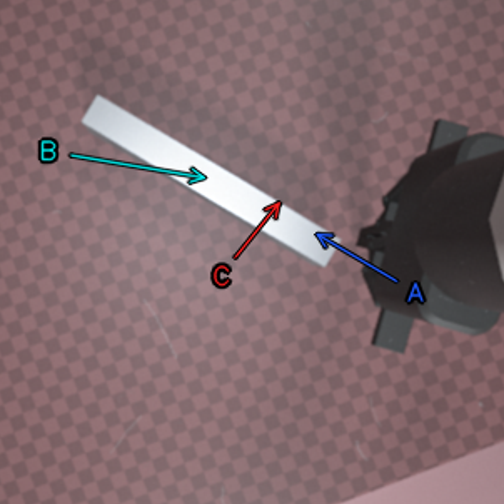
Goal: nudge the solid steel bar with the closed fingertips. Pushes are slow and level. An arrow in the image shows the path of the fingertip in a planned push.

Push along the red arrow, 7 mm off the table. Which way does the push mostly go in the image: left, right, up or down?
up

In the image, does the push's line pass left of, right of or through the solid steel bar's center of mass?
Right of it

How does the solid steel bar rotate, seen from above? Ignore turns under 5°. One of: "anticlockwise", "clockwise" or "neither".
anticlockwise
